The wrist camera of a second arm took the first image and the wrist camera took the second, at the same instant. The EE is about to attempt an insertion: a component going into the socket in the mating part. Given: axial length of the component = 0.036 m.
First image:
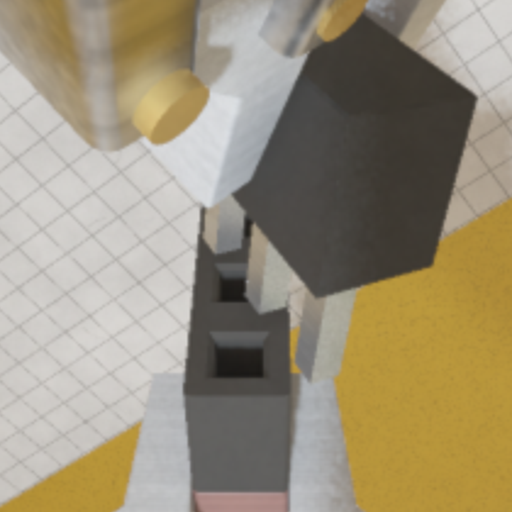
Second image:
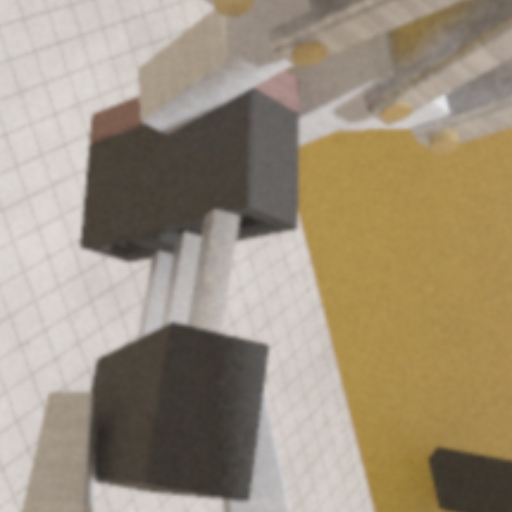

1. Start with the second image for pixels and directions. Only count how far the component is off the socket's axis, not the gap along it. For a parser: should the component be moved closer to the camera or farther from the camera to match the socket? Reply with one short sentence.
It should be moved farther from the camera.
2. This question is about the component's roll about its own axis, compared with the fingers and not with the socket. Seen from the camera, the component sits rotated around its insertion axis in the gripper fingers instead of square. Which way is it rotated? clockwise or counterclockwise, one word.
clockwise
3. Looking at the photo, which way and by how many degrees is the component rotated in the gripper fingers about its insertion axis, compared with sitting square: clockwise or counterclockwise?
clockwise, 19.7°
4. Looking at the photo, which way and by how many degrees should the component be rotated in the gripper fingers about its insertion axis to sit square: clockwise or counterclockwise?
counterclockwise, 19.7°
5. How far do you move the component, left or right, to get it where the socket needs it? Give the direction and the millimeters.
1 mm left
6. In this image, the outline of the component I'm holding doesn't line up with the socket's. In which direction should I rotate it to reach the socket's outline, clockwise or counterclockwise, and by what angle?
Clockwise, 27.7°.
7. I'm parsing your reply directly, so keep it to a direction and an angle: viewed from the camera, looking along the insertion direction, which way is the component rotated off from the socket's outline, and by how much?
counterclockwise 27.7°
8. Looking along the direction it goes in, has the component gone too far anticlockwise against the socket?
Yes
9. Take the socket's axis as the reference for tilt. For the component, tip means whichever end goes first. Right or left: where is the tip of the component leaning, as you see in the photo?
right
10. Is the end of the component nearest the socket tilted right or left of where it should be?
right
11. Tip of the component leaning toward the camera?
No
